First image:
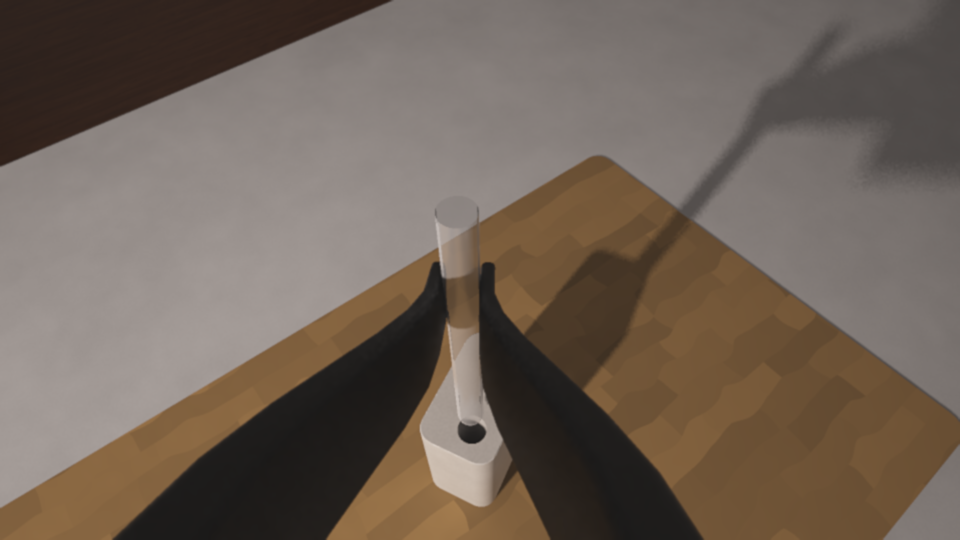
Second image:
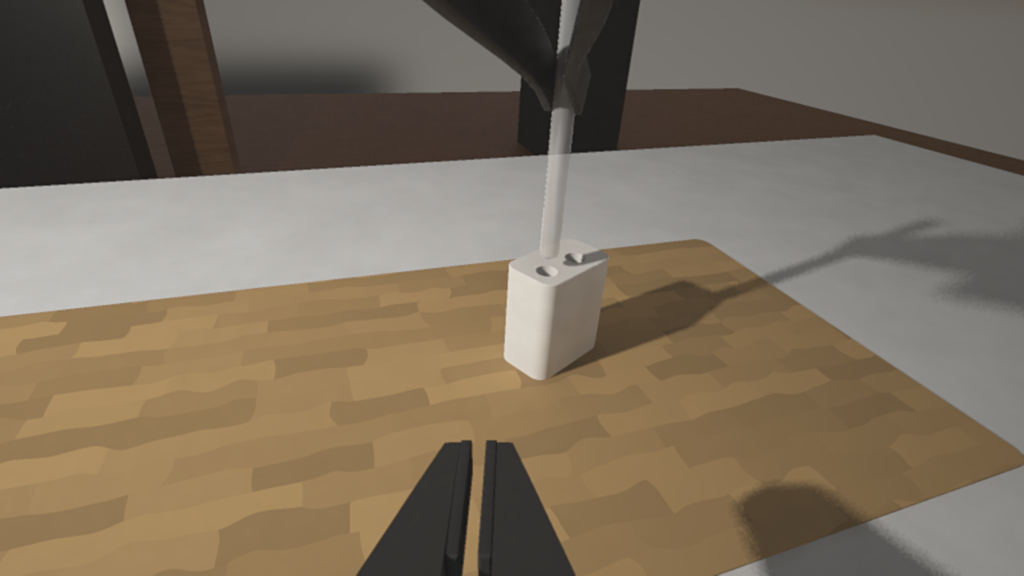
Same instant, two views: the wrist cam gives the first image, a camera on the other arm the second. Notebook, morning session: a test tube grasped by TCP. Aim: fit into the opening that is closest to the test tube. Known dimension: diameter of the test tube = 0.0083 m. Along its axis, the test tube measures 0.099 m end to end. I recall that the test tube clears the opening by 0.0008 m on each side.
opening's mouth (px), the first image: (472, 429)
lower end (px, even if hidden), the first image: (470, 417)
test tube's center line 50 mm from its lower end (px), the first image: (465, 341)
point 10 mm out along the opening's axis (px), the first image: (471, 417)
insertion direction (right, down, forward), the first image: [0.01, 0.60, 0.80]
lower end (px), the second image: (548, 258)
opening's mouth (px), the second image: (546, 271)
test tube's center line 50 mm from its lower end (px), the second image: (560, 142)
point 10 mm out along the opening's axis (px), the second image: (548, 250)
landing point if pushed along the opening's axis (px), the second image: (547, 268)
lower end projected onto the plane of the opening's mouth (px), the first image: (471, 423)
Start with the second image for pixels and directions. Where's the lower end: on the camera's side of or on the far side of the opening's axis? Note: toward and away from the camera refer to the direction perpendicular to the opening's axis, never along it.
far side
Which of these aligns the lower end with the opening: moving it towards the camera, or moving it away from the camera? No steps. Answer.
towards
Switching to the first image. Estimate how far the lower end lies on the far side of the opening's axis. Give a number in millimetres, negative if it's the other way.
2.3
